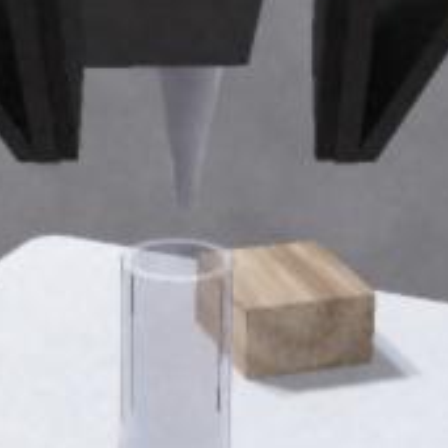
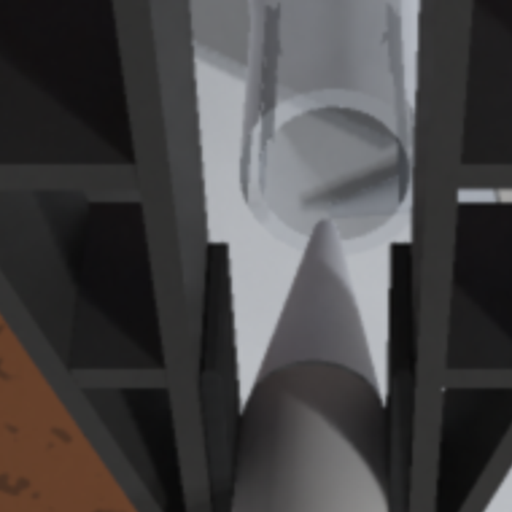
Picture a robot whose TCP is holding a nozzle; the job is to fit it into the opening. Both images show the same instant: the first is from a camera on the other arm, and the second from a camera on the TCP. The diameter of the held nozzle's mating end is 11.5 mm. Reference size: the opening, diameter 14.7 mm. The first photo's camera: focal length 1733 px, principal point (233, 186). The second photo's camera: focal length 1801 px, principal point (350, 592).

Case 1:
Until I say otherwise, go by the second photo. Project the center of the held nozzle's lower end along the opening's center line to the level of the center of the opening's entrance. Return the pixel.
(326, 180)
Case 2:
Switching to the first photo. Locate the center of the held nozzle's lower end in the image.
(183, 208)
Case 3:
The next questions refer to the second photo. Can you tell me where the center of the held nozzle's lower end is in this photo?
(325, 230)
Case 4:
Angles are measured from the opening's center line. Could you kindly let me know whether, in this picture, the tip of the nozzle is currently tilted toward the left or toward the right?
The tip is tilted toward the right.
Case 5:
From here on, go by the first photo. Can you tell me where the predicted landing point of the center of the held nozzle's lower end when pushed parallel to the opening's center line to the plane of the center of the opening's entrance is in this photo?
(182, 260)
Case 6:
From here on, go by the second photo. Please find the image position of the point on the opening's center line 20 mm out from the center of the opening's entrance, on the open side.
(333, 293)
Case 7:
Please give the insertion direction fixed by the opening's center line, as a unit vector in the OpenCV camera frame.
[0.00, -0.69, 0.73]
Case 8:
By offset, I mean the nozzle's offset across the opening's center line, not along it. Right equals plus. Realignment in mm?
0.7 mm
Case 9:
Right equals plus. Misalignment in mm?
-0.7 mm
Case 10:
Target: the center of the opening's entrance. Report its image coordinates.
(333, 175)
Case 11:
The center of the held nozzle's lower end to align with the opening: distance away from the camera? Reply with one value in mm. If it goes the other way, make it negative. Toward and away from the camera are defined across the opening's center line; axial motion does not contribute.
-0.6
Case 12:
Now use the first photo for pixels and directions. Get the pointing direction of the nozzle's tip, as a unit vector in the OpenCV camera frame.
[-0.05, 0.94, 0.35]
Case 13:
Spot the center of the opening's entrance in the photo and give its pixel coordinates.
(177, 259)
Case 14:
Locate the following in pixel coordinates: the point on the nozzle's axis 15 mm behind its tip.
(187, 117)
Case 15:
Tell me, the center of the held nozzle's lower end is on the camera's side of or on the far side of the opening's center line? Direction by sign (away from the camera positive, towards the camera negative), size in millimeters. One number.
-0.5
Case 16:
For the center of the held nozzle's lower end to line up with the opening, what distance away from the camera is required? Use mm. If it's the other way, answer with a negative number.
0.5
